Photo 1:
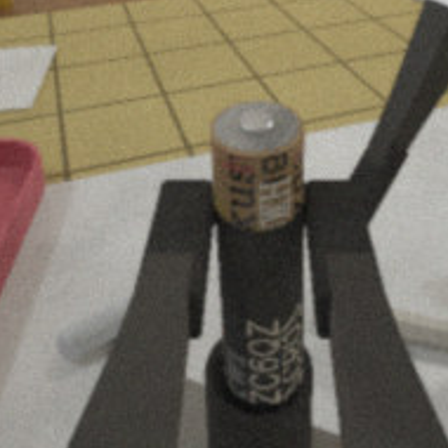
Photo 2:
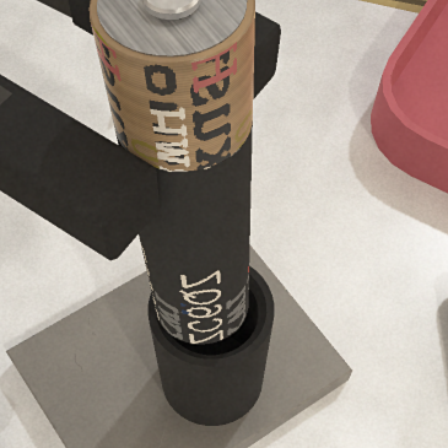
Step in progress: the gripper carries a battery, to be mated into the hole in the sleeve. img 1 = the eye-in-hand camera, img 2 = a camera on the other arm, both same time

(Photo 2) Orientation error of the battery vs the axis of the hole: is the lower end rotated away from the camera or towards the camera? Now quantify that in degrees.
2° towards

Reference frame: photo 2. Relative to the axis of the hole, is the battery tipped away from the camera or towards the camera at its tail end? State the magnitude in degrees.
2° away

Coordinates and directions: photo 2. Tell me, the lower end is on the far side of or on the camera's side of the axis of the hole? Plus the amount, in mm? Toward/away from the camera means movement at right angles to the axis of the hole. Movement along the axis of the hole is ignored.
0.2 mm to the camera's side

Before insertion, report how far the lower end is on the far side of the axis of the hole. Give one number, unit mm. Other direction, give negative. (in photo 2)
-0.2

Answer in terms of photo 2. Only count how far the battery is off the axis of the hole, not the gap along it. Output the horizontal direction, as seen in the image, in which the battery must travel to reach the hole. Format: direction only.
right

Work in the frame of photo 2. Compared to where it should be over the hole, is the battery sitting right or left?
left

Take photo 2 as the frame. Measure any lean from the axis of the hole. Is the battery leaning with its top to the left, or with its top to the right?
Top to the left

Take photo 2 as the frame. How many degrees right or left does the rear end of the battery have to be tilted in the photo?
2° right.
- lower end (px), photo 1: (264, 365)
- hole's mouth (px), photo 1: (258, 368)
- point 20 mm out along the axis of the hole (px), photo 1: (257, 301)
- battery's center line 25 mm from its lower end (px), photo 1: (261, 283)
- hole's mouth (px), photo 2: (211, 308)
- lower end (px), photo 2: (202, 303)
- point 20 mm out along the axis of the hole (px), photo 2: (210, 254)
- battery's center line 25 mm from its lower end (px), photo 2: (194, 225)
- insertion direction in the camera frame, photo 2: [-0.02, 0.38, 0.93]
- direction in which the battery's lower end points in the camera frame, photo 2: [0.01, 0.41, 0.91]
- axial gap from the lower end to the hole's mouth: 2.6 mm
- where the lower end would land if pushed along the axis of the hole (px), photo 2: (202, 309)
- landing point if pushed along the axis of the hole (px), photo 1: (264, 374)
